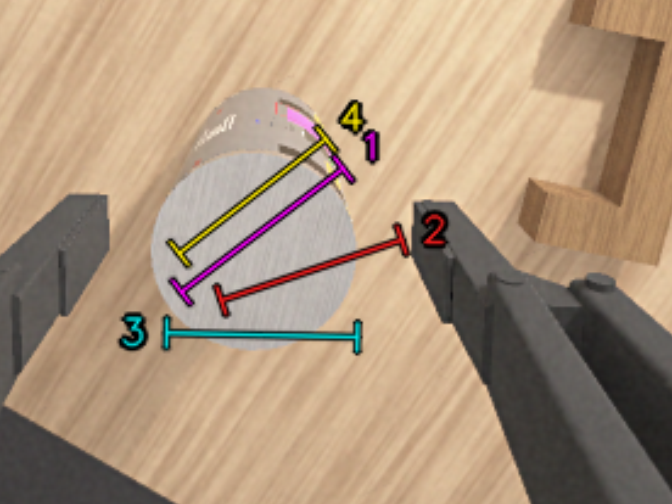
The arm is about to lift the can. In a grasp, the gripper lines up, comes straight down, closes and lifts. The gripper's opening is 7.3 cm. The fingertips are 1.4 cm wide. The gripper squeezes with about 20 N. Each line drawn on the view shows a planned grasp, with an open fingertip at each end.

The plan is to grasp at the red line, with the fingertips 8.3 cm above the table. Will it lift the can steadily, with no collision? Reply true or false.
false
